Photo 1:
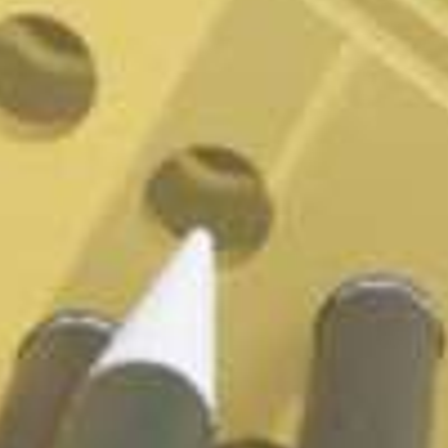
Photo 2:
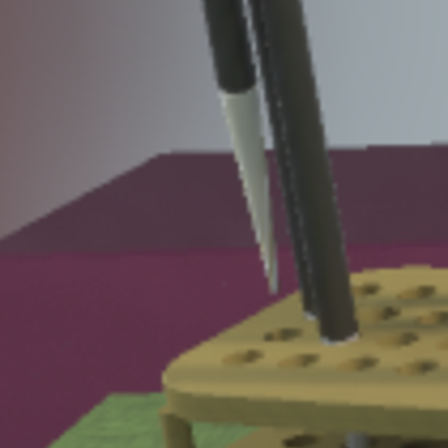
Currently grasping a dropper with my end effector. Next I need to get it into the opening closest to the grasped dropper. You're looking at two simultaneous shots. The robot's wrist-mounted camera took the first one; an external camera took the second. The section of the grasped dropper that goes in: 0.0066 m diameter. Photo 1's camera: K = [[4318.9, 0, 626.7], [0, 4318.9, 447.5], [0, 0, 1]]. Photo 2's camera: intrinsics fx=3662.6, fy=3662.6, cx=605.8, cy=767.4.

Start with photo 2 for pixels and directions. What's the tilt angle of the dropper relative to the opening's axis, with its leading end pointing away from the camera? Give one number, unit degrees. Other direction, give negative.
0
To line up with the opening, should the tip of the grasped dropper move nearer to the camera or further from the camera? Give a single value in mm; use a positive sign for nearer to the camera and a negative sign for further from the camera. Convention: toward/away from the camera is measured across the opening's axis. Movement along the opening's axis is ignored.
0.2
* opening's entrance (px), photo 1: (206, 209)
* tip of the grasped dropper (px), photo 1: (199, 242)
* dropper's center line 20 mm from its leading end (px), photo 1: (169, 339)
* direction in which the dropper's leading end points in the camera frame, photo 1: [-0.02, -0.28, 0.96]
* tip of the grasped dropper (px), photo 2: (275, 291)
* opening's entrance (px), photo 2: (283, 334)
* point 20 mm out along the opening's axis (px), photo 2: (263, 222)
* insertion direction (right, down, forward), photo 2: [0.14, 0.90, 0.40]
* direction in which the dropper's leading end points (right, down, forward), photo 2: [0.14, 0.90, 0.40]
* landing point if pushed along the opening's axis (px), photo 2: (283, 334)
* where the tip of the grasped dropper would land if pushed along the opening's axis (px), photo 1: (209, 209)
